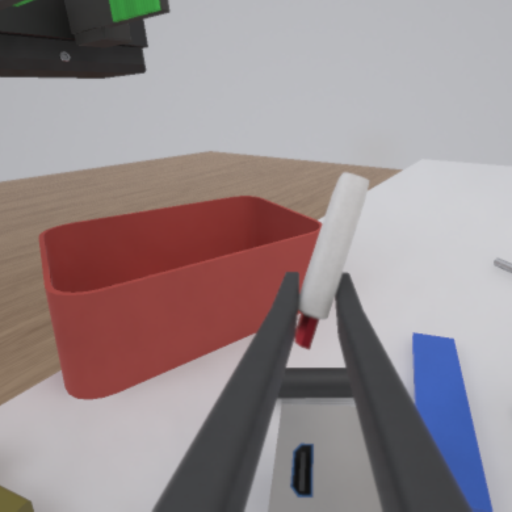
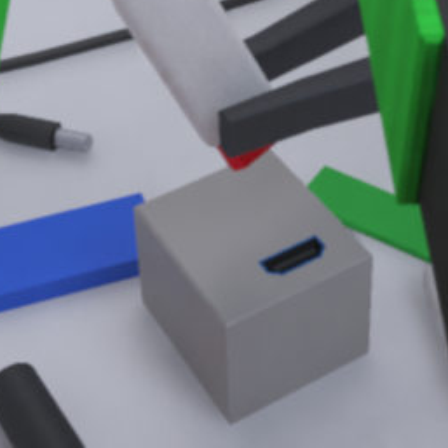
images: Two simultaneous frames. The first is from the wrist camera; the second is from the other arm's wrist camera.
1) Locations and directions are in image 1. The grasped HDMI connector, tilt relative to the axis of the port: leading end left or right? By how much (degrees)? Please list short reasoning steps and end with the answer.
Leading end at (301, 339)
50 mm back along its center line: (353, 179)
If it were straight, that would be at (302, 172)
The difference has a component of 55.4 px right
At about 3.53 px/mm, that's 55.4 / 3.53 = 15.7 mm
Its top leans asin(15.7 / 50) = 18° that way, so its leading end points left
Final answer: Left, 18°
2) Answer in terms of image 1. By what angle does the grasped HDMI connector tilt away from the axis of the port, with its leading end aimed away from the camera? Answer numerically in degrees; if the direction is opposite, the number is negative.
-20
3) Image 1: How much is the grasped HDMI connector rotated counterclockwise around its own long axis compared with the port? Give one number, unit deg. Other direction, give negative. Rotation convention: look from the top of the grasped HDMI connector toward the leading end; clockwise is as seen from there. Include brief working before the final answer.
Across its leading end, its midline runs from (294, 337) to (309, 342)
Matched to the port, that would run from (294, 337) to (309, 342)
So it's rolled about 0°
Final answer: 0
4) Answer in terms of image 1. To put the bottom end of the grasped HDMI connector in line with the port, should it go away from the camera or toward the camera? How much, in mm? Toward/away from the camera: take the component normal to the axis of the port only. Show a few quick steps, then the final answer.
Image 1: leading end at (301, 339), port at (302, 468)
Image 2: leading end at (259, 150), port at (294, 257)
Let g be the gap along the axis, d the offset away from image 1's camera, and s the offset to the right in image 1
s ≈ -0.4 mm
In image 1 it looks 30.0 mm out along the axis: 0.61 g + 0.79 d = 30.0
In image 2 it looks 21.4 mm out along the axis: 0.69 g - 0.43 d + 0.58 s = 21.4
Solving: g = 37.1 mm, d = 9.3 mm
Final answer: Toward, 9.3 mm
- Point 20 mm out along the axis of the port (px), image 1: (302, 413)
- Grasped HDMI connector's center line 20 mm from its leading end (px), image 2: (214, 78)
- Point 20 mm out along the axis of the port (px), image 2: (294, 192)
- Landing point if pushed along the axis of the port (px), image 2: (262, 275)
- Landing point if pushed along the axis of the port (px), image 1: (301, 439)
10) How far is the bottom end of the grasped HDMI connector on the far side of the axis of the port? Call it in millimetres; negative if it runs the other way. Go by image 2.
-5.6
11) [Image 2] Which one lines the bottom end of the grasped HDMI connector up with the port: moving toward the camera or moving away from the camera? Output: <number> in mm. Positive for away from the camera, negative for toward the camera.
+5.6
